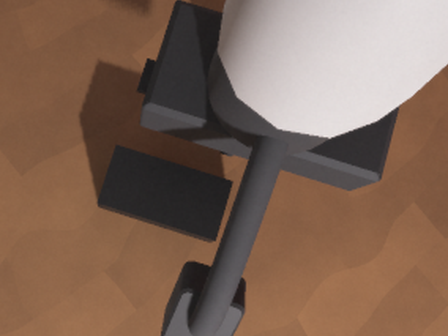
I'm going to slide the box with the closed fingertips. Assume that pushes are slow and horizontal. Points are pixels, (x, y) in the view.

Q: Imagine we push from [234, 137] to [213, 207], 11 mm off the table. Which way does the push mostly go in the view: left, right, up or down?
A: down

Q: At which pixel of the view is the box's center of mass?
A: [163, 194]

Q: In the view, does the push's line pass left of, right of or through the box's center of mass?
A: Right of it

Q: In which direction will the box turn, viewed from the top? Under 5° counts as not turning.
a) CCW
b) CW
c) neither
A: b
